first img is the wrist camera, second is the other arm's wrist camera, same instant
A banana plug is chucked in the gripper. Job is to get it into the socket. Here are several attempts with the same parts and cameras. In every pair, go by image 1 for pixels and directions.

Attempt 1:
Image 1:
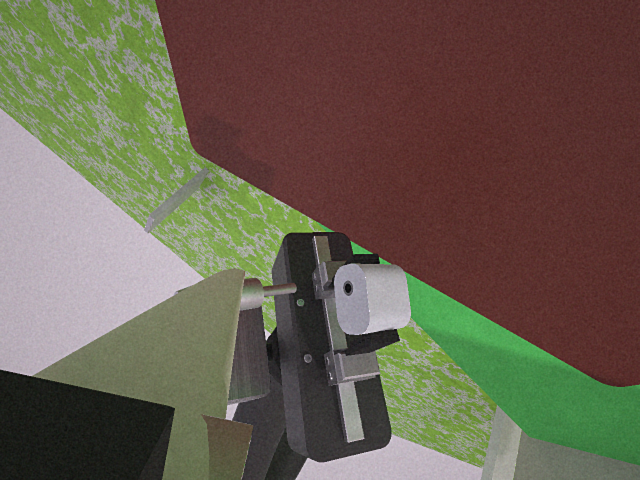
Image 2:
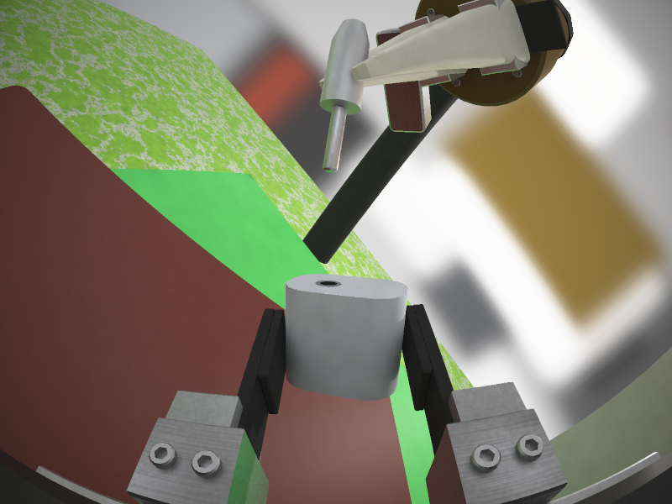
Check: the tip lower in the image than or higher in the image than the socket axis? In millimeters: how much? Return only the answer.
Higher, 1.0 mm
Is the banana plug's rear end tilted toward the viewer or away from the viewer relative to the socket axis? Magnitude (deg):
Toward, 6°

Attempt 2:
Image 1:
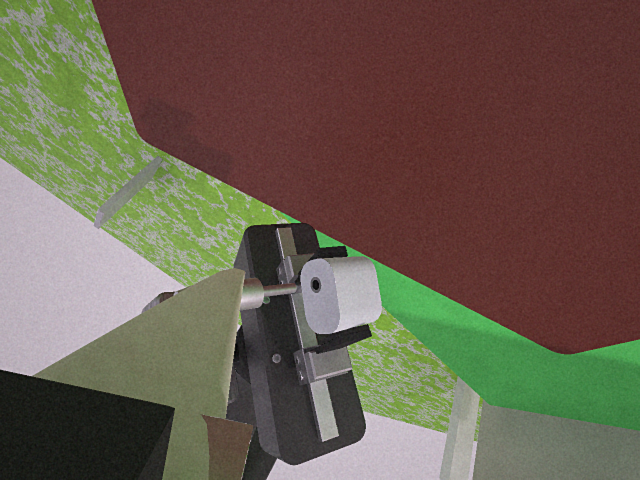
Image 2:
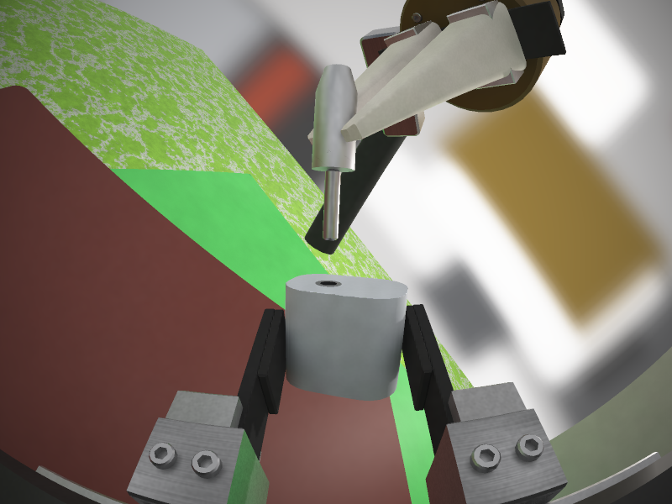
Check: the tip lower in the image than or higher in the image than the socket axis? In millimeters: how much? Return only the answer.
0.0 mm
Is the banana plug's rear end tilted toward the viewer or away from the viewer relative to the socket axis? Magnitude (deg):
0°

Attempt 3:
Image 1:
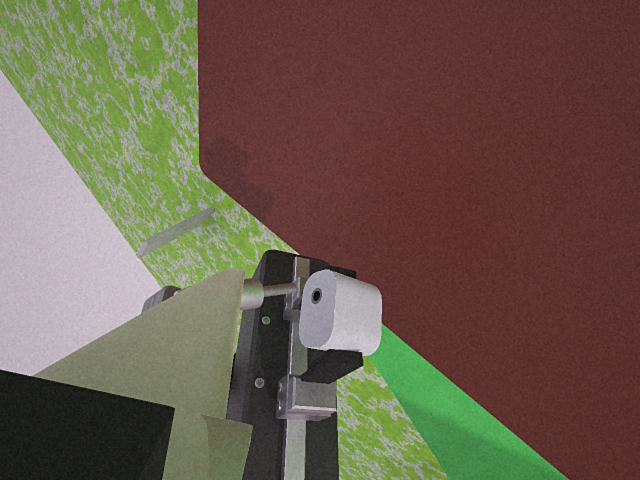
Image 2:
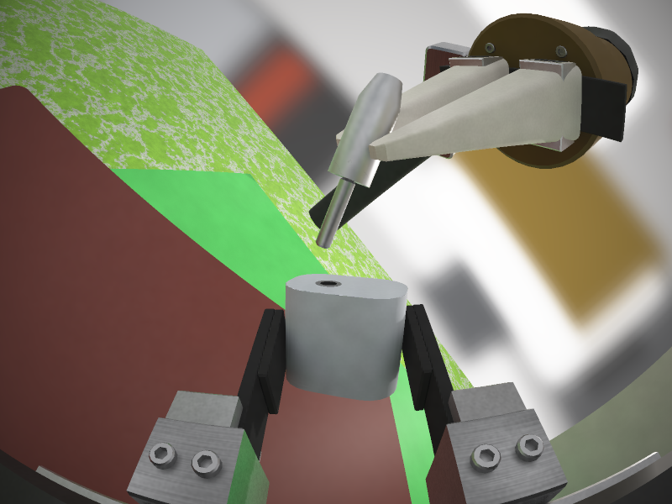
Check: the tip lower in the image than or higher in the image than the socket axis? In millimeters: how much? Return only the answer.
Higher, 0.7 mm
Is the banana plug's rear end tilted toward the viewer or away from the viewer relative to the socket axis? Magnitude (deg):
Toward, 7°

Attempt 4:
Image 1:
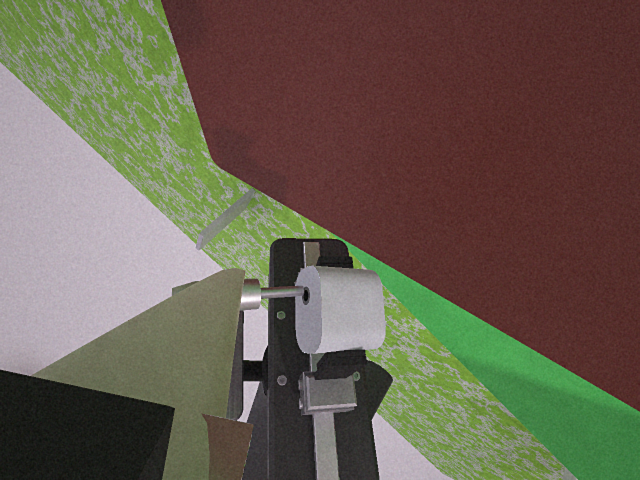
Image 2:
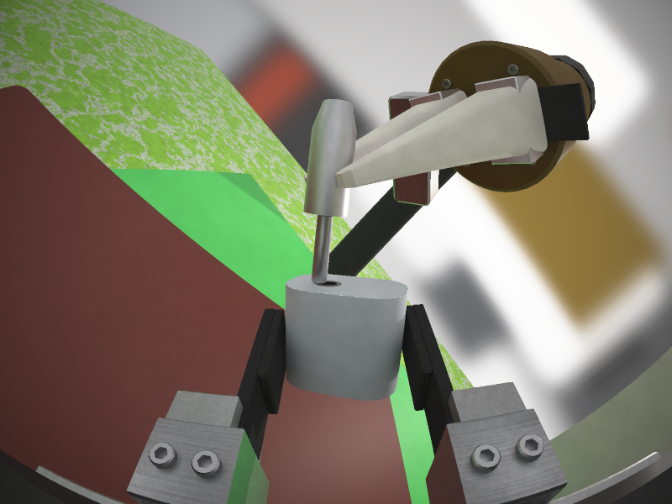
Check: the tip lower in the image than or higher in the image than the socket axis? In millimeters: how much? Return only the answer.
Higher, 1.9 mm
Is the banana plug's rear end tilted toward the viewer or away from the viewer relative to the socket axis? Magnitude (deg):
Away, 3°
